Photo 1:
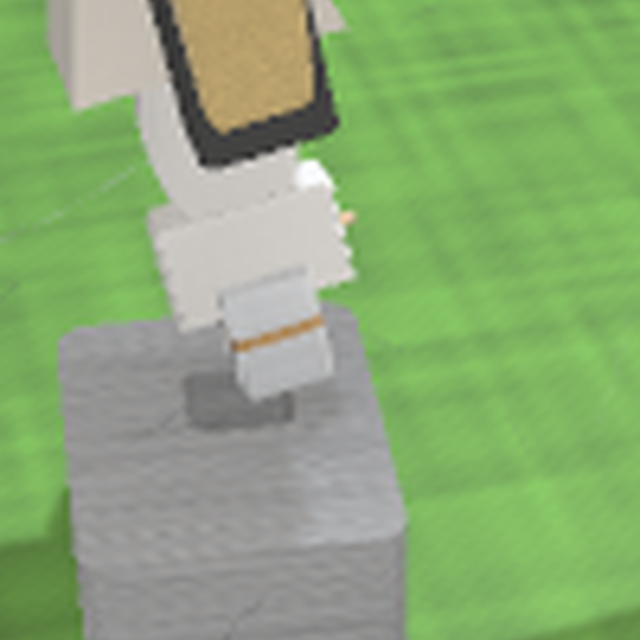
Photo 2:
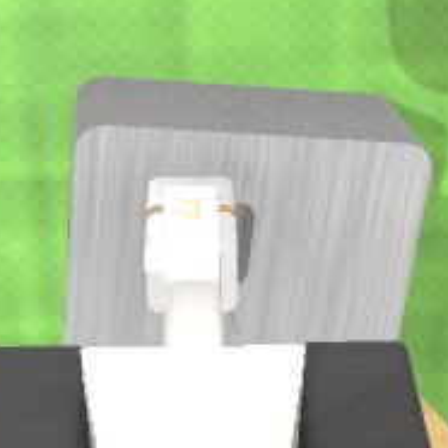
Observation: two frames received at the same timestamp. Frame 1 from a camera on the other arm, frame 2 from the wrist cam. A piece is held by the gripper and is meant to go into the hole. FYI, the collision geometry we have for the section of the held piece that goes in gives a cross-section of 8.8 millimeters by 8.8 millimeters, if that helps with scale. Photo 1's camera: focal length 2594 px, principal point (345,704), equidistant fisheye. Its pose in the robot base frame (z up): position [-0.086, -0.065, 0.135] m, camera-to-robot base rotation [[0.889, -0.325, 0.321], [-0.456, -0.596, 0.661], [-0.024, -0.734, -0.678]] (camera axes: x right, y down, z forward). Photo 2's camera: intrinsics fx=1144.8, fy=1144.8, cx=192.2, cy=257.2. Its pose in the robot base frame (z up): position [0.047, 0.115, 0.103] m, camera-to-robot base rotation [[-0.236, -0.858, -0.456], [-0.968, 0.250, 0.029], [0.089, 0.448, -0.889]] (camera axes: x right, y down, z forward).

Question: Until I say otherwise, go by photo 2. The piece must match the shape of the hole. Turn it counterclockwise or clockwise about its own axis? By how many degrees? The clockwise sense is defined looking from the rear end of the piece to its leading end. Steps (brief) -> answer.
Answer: Across its leading end, its midline runs from (151,211) to (230,209)
Matched to the hole, that would run from (151,207) to (230,213)
So it's rolled about 7° counterclockwise
Final answer: clockwise, 7°
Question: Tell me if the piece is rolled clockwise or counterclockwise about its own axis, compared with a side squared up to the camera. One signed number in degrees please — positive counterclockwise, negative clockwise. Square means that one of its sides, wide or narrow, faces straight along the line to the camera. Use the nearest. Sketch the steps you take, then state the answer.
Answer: Across its leading end, its midline runs from (151,211) to (230,209)
Square to the camera, that would run from (151,211) to (230,209)
So it's rolled about 0°
Final answer: 0
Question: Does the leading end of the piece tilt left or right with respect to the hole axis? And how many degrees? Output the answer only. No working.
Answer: right, 6°
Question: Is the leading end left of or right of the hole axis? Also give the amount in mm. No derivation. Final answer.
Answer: left, 0.8 mm
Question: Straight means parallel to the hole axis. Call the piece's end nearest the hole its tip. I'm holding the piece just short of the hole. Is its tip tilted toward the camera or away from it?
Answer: Toward the camera.
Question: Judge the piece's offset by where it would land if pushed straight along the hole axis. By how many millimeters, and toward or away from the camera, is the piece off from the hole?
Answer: 4.9 mm toward the camera.
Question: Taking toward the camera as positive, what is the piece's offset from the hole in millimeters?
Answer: 4.9 mm
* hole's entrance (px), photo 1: (238,398)
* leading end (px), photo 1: (282,366)
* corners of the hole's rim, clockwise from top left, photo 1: (180,373), (285,362), (298,423), (190,435)
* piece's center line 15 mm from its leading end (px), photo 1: (246,232)
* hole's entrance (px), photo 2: (205,243)
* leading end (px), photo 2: (190,210)
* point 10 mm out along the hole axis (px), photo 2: (215,287)
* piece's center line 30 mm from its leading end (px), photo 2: (193,411)
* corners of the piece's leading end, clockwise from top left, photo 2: (149,177), (231,176), (230,242), (152,243)
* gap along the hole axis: 1.5 mm
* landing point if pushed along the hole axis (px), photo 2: (189,204)
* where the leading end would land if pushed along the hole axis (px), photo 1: (283,379)
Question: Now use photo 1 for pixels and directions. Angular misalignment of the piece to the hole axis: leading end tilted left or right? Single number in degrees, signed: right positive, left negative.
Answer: 10
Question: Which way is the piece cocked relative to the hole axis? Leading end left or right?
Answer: right
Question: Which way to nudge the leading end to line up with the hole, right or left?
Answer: left
